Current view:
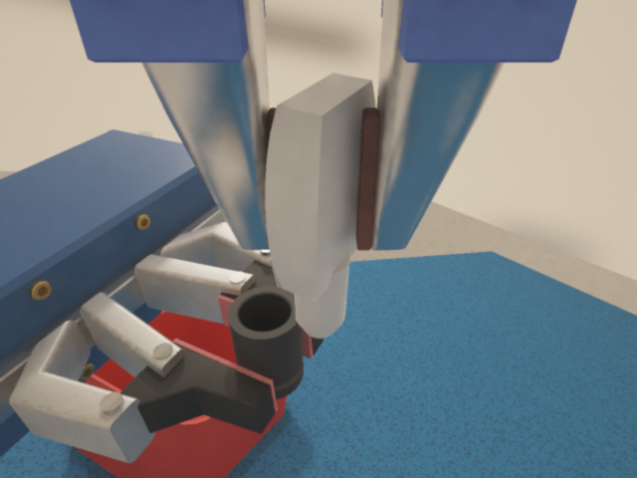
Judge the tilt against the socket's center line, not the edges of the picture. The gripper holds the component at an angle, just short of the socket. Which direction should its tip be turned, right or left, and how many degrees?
Right, 1.6 degrees
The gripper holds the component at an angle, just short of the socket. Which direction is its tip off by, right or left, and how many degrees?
Left, 1.6 degrees
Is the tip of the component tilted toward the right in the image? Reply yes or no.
no
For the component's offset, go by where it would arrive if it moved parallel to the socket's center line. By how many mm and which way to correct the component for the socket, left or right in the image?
11.7 mm left
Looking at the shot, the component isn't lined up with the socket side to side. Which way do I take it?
Left
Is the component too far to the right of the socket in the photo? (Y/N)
Y
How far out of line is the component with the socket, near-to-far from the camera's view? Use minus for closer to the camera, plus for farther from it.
-8.1 mm
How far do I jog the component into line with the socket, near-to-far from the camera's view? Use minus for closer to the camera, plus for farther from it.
+8.1 mm
